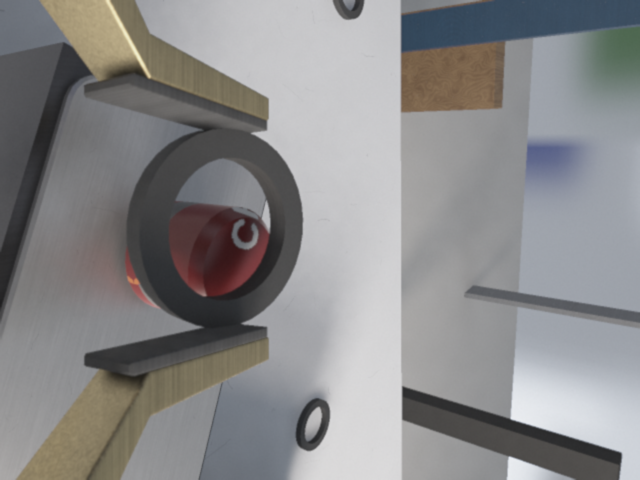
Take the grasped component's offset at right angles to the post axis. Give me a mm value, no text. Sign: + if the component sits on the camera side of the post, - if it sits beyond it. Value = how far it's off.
11.0
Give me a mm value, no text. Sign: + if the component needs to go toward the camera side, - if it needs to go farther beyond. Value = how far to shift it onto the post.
-11.0
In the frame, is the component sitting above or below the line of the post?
Above
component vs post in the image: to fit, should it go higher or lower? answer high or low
low
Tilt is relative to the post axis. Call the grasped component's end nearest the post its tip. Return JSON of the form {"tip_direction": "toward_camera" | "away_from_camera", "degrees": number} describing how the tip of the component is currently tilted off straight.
{"tip_direction": "away_from_camera", "degrees": 8}
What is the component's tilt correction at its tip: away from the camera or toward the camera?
The tip needs 8° toward the camera.
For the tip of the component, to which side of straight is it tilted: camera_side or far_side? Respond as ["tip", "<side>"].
["tip", "far_side"]
